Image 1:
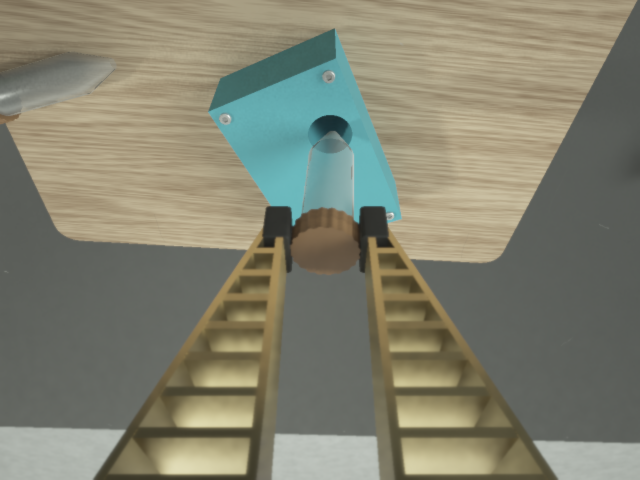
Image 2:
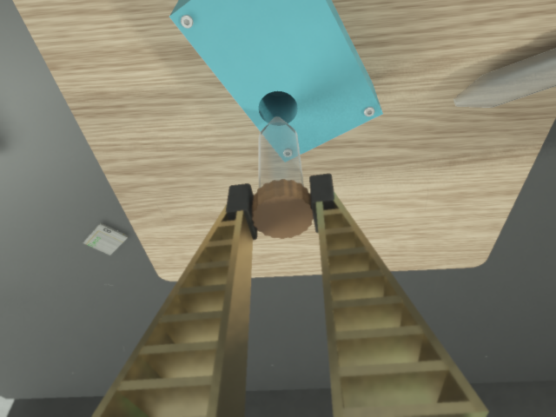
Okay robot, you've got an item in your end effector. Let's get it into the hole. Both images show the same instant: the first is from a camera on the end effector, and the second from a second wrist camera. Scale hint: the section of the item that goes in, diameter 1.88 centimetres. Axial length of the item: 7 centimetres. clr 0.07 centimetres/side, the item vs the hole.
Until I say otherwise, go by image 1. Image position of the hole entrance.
[330, 134]
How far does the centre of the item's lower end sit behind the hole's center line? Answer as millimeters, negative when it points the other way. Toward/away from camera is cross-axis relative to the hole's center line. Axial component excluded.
-3.2
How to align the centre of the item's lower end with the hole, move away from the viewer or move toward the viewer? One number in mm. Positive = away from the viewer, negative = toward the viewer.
3.2
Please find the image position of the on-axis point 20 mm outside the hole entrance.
[330, 160]
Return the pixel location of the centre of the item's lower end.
[332, 135]
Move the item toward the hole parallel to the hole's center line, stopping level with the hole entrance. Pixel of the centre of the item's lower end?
[332, 128]
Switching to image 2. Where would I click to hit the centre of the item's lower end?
[277, 120]
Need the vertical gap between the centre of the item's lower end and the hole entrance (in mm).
5.6
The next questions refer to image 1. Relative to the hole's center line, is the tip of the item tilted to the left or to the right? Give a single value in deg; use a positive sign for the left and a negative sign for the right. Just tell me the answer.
-2.7
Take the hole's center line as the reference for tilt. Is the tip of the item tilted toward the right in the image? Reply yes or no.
yes
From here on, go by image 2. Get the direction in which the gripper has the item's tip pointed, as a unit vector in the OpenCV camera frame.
[-0.04, -0.70, 0.72]
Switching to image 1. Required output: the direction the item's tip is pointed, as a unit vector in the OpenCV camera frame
[0.05, -0.72, 0.69]
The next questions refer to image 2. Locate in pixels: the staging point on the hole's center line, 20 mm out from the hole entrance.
[277, 131]
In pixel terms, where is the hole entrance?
[278, 109]
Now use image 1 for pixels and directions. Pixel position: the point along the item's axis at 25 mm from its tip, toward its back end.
[330, 170]
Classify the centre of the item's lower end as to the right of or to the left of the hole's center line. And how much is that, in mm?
1.1 mm right
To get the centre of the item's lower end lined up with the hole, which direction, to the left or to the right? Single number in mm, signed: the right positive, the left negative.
-1.1
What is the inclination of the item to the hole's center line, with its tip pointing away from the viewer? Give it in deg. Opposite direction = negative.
-0.6
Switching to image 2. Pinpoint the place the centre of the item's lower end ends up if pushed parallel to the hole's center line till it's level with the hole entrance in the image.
[277, 114]
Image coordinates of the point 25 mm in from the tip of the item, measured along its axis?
[278, 149]
